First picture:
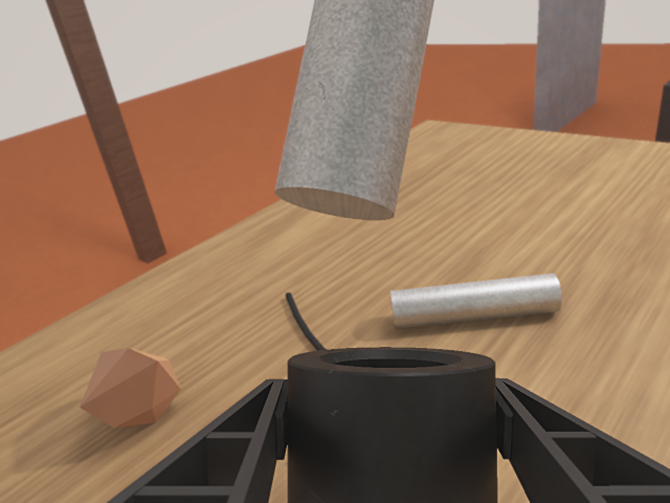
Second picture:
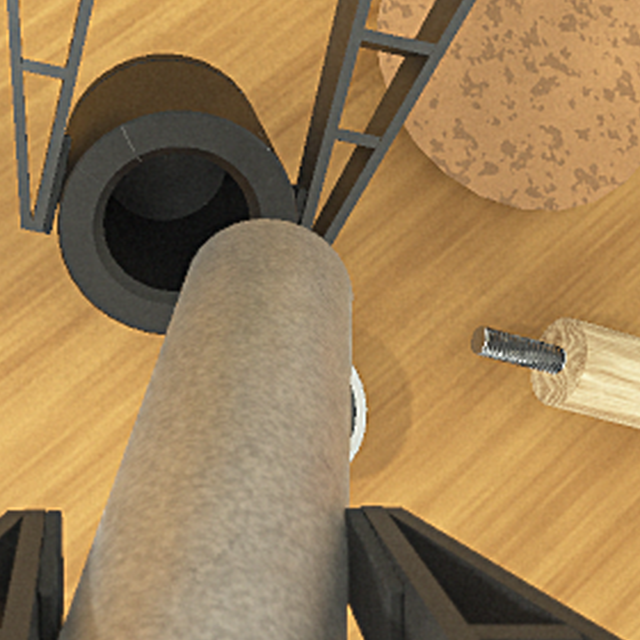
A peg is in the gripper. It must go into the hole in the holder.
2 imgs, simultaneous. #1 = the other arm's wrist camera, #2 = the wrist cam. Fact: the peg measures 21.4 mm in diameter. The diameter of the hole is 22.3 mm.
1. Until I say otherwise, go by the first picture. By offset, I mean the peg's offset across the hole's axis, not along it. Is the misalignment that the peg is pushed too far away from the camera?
No
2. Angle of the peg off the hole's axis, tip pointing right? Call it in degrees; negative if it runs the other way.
-11
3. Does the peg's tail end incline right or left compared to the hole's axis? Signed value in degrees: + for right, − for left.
11
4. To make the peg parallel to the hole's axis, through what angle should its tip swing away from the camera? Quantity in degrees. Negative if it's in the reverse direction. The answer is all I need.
3
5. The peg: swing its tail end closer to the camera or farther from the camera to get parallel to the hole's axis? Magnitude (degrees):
3° closer
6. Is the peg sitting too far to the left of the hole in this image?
Yes
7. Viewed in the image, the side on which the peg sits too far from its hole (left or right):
Left
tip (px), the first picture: (334, 205)
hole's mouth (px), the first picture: (389, 357)
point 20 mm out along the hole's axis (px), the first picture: (388, 245)
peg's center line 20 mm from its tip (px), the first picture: (355, 96)
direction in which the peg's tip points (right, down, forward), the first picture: [-0.19, 0.98, -0.10]
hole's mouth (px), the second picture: (177, 227)
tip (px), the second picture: (267, 296)
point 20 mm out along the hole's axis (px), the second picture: (186, 276)
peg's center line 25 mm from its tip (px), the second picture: (251, 383)
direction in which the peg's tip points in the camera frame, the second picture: [0.24, -0.32, 0.92]
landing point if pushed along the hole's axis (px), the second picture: (243, 227)
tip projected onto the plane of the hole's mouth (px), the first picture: (335, 359)
